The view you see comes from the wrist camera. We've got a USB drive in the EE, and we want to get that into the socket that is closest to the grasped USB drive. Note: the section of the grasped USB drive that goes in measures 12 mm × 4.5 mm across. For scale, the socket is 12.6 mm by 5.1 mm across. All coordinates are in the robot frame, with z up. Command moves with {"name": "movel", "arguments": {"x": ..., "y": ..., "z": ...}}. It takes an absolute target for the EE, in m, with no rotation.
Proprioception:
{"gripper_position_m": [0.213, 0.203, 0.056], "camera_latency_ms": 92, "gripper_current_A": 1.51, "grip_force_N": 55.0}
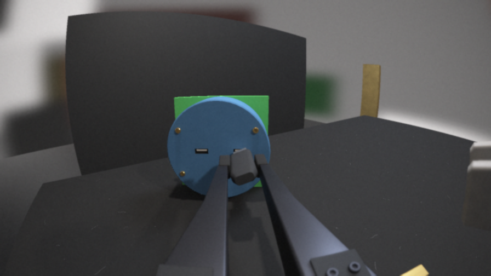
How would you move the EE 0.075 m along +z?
{"name": "movel", "arguments": {"x": 0.213, "y": 0.203, "z": 0.131}}
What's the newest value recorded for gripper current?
1.51 A
